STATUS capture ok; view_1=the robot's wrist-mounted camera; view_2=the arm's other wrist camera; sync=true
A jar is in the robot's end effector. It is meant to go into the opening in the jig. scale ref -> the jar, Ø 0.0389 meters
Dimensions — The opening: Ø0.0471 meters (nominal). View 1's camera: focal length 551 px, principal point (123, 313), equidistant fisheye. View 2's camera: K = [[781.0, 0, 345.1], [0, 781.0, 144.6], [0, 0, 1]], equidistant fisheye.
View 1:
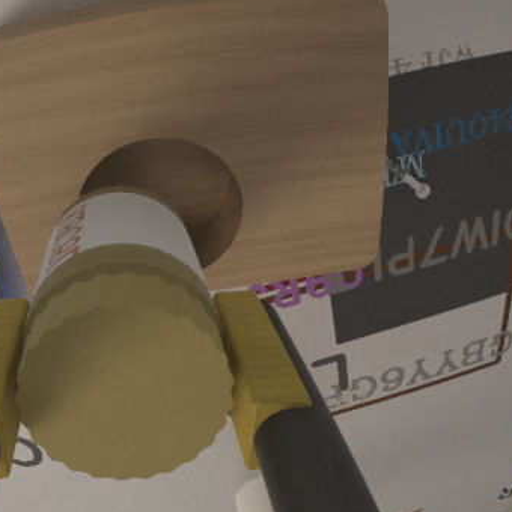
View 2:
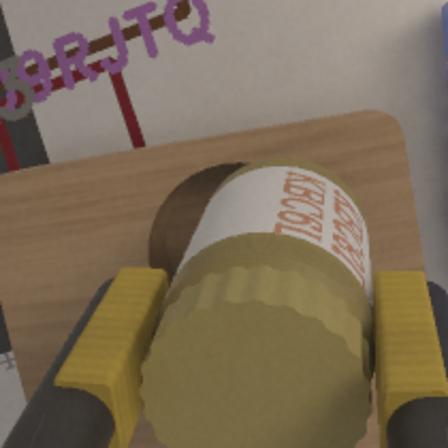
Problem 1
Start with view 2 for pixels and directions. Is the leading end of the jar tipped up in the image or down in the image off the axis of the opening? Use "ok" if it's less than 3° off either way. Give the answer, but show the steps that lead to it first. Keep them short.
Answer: Leading end at (285, 233)
50 mm back along its center line: (265, 341)
If it were straight, that would be at (268, 282)
The difference has a component of 61.4 px down in the image
At about 5.46 px/mm, that's 61.4 / 5.46 = 11.2 mm
Its tail end leans asin(11.2 / 50) = 13° that way, so its leading end points up in the image
Answer: up
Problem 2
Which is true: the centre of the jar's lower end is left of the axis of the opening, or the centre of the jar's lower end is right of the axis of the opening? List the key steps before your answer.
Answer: Leading end at (285, 233), opening at (240, 257)
Gap along the axis ≈ 7.5 mm
Pushed straight in, it lands at (287, 228)
Its miss has a component of 47.3 px right
Scale that way ≈ 4.03 px/mm
Offset = 47.3 / 4.03 = 11.7 mm
Answer: right
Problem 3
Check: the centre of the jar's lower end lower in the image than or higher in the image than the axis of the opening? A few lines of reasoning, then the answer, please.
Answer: Leading end at (285, 233), opening at (240, 257)
Gap along the axis ≈ 7.5 mm
Pushed straight in, it lands at (287, 228)
Its miss has a component of 29.1 px up in the image
Scale that way ≈ 3.98 px/mm
Offset = 29.1 / 3.98 = 7.3 mm
Answer: higher
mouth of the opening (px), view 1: (160, 214)
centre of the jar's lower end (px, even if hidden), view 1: (119, 252)
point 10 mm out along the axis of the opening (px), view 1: (163, 233)
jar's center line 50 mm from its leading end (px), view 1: (123, 344)
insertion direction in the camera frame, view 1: [-0.01, -0.65, 0.76]
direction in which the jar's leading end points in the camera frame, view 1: [-0.02, -0.46, 0.89]
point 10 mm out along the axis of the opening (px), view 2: (235, 265)
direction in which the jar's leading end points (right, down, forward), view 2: [0.00, -0.28, 0.96]
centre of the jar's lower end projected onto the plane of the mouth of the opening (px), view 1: (119, 237)
